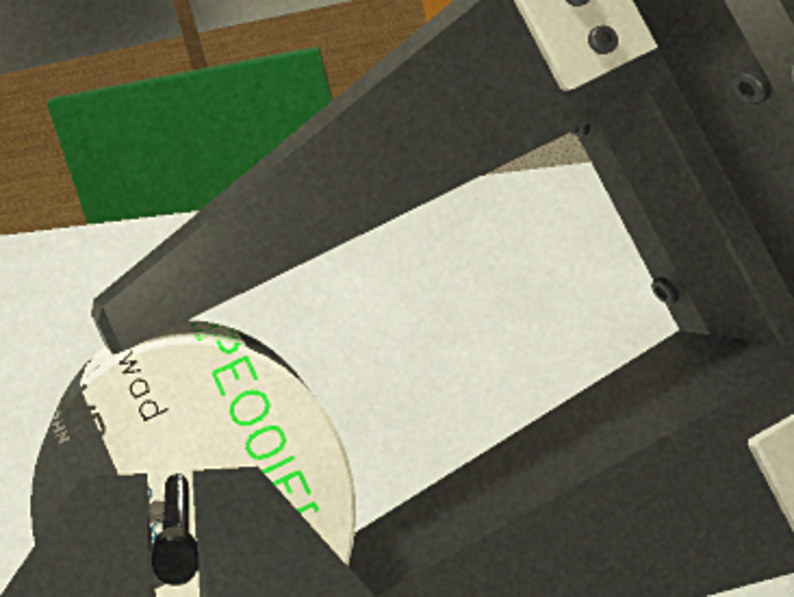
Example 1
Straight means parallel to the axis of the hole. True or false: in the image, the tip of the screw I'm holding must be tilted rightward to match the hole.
False
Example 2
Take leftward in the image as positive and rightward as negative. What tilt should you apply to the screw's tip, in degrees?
2.4°
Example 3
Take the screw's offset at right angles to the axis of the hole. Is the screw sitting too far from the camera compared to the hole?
No
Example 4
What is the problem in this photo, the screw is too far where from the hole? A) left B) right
B
